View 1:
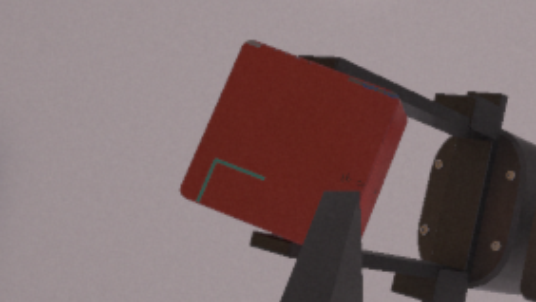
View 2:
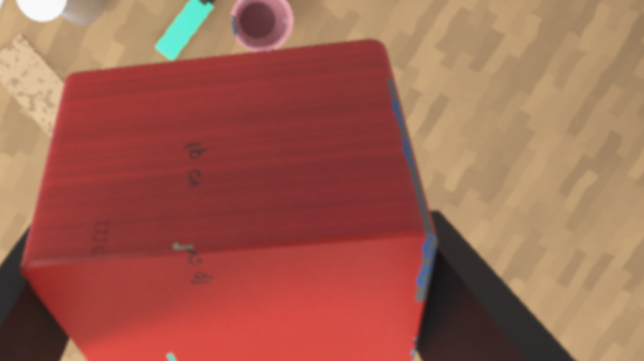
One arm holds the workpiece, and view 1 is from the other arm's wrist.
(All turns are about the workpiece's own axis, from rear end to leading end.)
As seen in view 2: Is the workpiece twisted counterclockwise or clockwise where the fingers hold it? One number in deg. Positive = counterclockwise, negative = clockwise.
8

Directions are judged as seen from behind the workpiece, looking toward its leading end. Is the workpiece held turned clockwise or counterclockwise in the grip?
Counterclockwise
